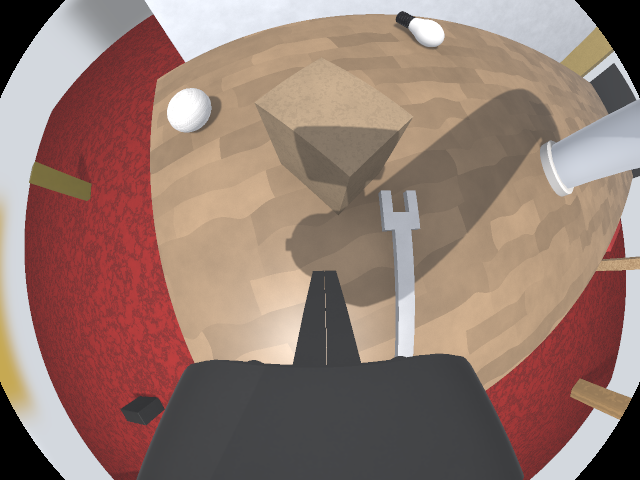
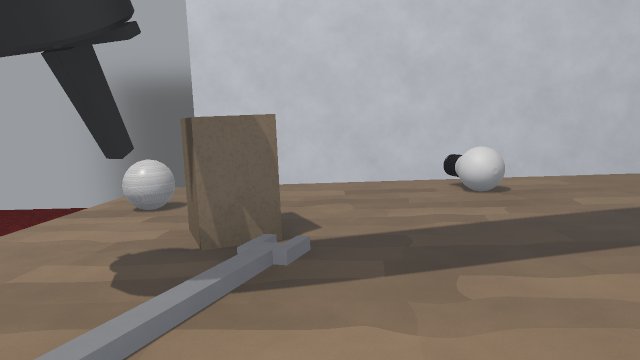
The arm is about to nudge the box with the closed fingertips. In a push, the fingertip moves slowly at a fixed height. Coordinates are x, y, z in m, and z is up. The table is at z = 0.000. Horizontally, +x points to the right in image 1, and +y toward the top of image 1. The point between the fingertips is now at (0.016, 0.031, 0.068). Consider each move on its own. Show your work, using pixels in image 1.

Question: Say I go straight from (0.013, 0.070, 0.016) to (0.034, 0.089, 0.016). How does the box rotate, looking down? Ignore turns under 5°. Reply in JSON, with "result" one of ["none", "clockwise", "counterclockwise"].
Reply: Center of mass: (331, 142)
Path: (321, 222) to (347, 199)
Looking along the push, its line passes 0.035 m right of the center of mass.
Pushing on the right turns it counterclockwise.
Answer: {"result": "counterclockwise"}

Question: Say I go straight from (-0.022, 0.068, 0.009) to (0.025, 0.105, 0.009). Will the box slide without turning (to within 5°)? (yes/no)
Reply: Center of mass: (331, 142)
Path: (279, 226) to (334, 183)
Looking along the push, its line passes 0.017 m right of the center of mass.
Pushing on the right turns it counterclockwise.
Answer: no
